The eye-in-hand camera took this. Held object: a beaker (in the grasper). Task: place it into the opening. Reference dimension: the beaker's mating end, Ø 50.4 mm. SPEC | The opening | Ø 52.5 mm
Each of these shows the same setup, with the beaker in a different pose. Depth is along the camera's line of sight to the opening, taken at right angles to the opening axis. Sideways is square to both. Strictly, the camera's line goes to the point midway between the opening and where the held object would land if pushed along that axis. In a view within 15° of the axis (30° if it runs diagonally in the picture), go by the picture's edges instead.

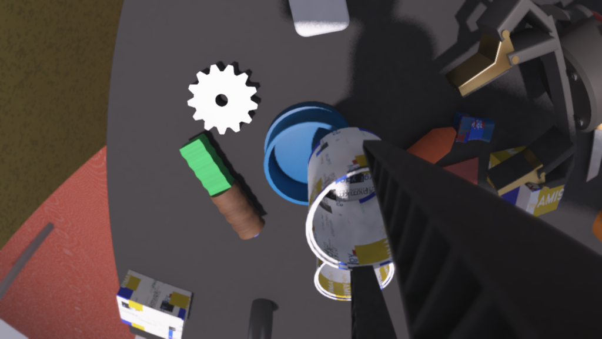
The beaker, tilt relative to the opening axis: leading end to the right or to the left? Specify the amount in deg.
left, 2 degrees

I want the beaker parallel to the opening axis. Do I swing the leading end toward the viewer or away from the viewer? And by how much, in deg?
toward, 1 degree

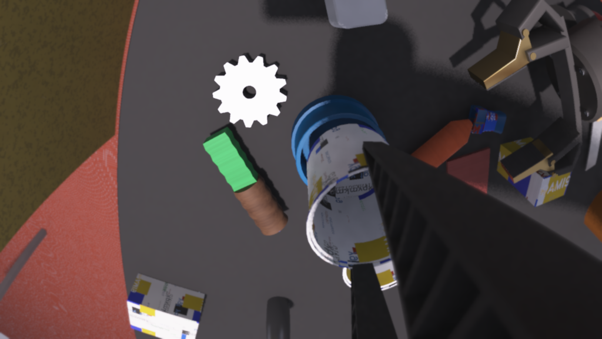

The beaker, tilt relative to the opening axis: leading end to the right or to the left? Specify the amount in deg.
0 degrees

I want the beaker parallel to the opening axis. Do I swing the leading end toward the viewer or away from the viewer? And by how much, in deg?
0 degrees

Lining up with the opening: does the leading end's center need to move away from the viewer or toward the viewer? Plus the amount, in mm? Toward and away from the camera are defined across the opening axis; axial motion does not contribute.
toward, 1.2 mm

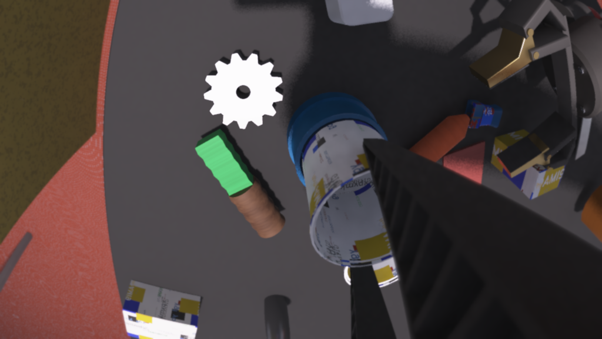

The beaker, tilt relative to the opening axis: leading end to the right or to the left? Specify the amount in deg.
0 degrees

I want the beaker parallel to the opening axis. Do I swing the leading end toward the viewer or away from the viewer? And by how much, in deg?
0 degrees

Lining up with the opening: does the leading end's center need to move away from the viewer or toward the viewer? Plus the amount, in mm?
away, 0.1 mm

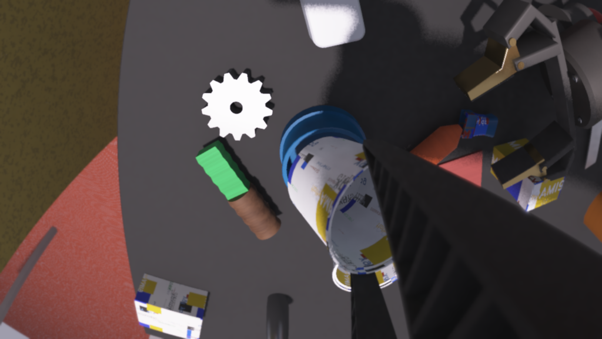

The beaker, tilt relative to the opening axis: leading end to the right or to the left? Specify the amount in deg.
left, 23 degrees

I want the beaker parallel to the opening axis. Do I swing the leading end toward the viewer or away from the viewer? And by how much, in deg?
toward, 8 degrees

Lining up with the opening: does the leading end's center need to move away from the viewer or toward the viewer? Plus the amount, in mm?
away, 2.0 mm

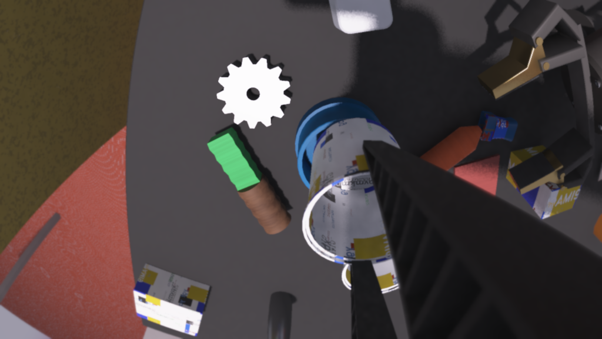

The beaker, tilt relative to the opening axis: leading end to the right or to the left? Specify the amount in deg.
right, 3 degrees

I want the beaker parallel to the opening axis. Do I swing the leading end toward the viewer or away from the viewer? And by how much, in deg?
away, 3 degrees

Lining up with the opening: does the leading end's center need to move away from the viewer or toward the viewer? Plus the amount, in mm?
away, 4.2 mm
